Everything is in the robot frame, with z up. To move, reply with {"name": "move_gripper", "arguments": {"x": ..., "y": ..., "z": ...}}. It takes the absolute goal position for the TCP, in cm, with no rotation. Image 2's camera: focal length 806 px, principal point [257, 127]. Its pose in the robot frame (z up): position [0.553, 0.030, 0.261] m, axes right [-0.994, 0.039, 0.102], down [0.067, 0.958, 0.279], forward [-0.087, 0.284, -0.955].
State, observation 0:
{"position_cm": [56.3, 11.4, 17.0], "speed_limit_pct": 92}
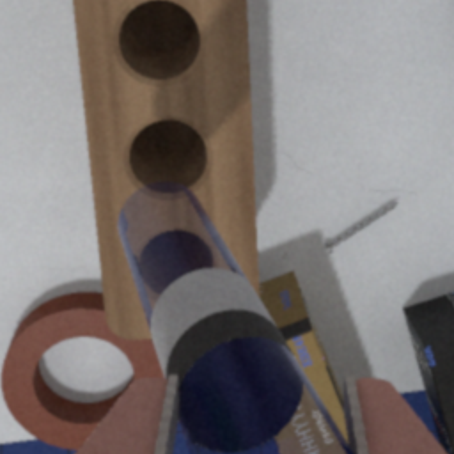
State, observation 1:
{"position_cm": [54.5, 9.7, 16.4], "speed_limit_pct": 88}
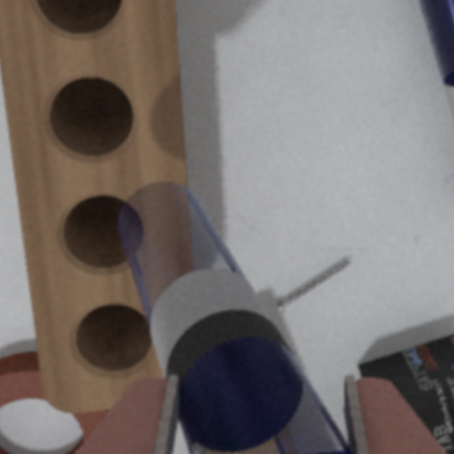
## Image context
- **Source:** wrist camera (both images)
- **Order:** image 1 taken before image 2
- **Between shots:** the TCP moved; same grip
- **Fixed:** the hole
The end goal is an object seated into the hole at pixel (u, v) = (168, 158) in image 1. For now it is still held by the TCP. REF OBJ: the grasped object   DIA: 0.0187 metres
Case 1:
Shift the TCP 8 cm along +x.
{"name": "move_gripper", "arguments": {"x": 62.5, "y": 9.7, "z": 16.4}}
